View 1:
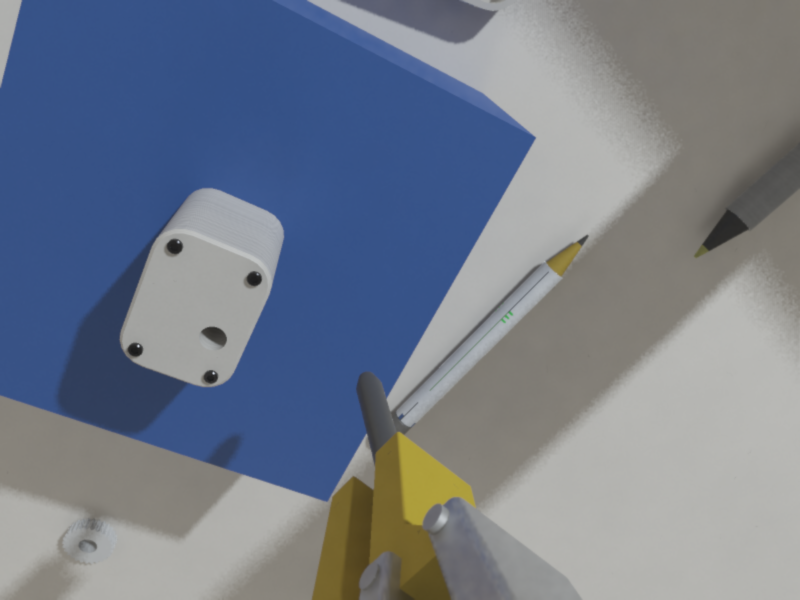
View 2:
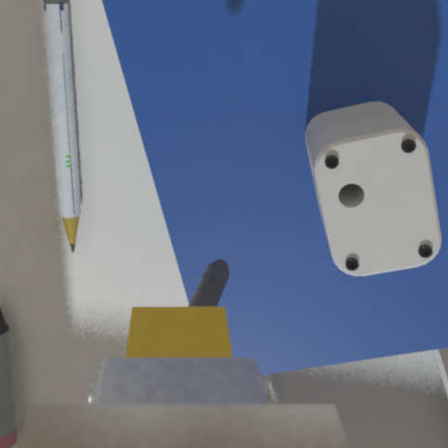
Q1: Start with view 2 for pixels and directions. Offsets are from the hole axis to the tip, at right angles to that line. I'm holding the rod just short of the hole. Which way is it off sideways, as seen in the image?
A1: Left.
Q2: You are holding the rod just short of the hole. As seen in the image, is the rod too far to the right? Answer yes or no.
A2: No
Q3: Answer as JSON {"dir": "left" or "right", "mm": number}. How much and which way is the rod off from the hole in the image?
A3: {"dir": "left", "mm": 41.5}
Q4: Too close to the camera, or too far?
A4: Too far.
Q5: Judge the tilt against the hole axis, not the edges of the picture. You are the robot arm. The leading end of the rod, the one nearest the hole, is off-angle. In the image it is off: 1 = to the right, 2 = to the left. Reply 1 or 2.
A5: 1
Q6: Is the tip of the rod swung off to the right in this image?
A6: Yes.
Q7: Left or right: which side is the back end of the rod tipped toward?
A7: Left
